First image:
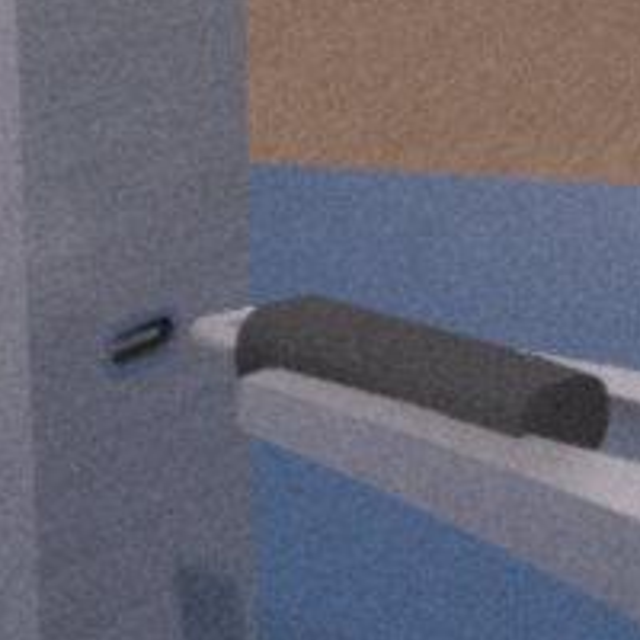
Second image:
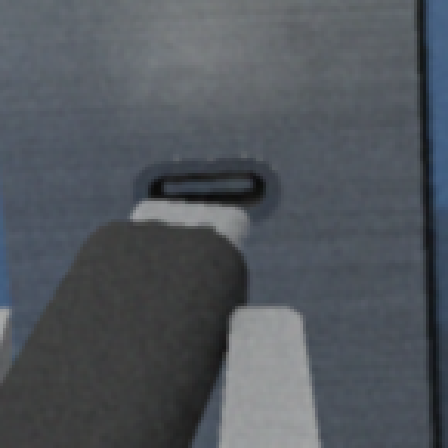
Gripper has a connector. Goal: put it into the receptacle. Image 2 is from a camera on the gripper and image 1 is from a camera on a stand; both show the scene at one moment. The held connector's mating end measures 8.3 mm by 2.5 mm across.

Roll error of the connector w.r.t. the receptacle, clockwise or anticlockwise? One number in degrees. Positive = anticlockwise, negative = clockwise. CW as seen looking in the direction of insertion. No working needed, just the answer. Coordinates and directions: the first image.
-3

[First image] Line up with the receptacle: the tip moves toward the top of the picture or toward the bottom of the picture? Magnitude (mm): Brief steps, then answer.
Tip at (223, 325), receptacle at (142, 341)
Gap along the axis ≈ 9.1 mm
Pushed straight in, it lands at (140, 310)
Its miss has a component of 29.7 px toward the top of the picture
Scale that way ≈ 11.36 px/mm
Offset = 29.7 / 11.36 = 2.6 mm
Answer: down, 2.6 mm

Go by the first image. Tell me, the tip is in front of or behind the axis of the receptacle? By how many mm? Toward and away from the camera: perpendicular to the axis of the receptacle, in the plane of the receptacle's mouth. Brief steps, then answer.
The first image: tip at (223, 325), receptacle at (142, 341)
The second image: tip at (193, 217), receptacle at (207, 191)
Let g be the gap along the axis, d the offset away from the first image's camera, and s the offset downward in the first image
s ≈ -2.6 mm
In the first image it looks 6.6 mm out along the axis: 0.81 g + 0.59 d = 6.6
In the second image it looks -0.7 mm across the axis (right is positive): 0.98 d - 0.17 s = -0.7
Solving: g = 9.0 mm, d = -1.2 mm
Answer: in front, 1.2 mm

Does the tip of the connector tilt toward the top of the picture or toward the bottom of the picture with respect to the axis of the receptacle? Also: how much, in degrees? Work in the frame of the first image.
up, 4 degrees

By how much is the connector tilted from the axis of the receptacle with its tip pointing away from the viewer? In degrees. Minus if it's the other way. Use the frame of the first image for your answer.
10
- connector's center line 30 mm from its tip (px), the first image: (482, 401)
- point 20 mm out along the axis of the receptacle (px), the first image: (329, 377)
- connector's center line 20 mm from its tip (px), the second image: (108, 389)
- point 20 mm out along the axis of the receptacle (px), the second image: (187, 342)
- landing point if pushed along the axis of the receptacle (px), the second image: (202, 157)

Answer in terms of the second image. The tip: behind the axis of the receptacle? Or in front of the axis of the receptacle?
in front

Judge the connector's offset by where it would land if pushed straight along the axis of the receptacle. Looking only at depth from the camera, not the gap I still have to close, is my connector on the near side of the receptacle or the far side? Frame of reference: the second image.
It's on the near side.
